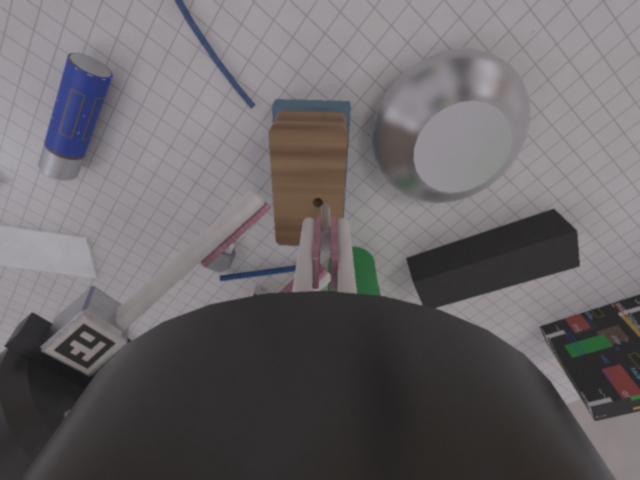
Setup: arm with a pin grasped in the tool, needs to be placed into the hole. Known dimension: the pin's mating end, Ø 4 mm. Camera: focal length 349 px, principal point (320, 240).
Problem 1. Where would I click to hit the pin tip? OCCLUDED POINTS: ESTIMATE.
(325, 202)
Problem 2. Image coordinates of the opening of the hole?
(317, 202)
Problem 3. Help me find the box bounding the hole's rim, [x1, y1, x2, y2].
[312, 197, 323, 207]
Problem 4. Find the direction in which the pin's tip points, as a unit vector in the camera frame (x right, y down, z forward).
[0.01, -0.48, 0.88]
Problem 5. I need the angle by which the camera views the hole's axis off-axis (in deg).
29°
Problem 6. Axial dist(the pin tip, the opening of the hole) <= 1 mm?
Yes
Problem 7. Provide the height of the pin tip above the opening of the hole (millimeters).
0.2 mm
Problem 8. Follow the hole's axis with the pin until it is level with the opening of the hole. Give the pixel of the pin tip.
(325, 202)
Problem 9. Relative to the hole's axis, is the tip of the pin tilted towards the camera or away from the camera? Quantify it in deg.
Away, 6°
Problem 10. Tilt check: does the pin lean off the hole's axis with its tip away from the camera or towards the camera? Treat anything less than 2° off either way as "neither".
Away
